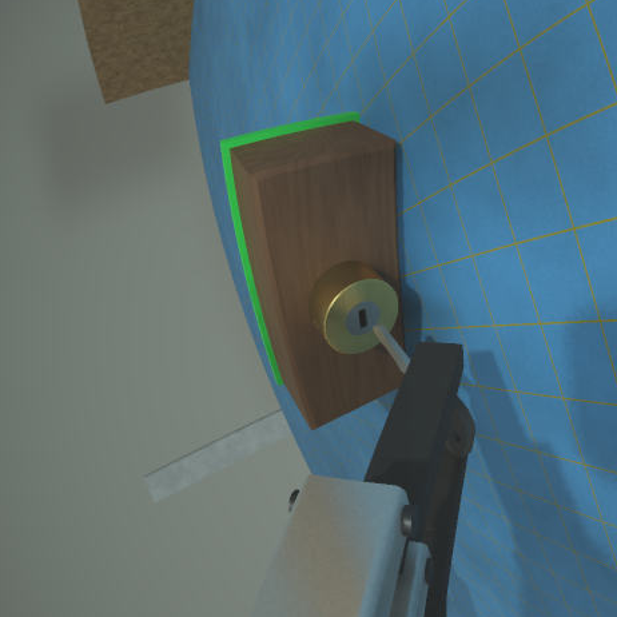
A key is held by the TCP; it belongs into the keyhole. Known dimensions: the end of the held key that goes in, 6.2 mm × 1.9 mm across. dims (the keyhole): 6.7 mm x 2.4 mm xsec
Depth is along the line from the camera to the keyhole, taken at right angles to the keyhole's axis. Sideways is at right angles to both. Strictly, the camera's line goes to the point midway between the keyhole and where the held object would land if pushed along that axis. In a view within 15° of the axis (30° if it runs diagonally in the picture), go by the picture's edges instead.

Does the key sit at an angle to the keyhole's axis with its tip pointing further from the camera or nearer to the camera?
nearer

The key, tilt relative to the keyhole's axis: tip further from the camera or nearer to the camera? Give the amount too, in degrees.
nearer, 8°

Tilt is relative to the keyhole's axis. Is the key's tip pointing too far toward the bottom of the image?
No

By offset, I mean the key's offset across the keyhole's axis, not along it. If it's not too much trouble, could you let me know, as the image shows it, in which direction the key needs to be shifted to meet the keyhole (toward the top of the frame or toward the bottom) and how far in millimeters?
Toward the bottom of the frame, 1.2 mm

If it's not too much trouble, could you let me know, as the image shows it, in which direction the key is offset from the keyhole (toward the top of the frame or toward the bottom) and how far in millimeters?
Toward the top of the frame, 1.2 mm

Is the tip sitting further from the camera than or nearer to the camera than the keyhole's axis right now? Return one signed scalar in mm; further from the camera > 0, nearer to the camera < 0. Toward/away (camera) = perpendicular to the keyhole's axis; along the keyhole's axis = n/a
0.7
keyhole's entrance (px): (362,318)
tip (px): (376,327)
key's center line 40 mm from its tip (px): (451,422)
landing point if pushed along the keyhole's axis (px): (366,317)
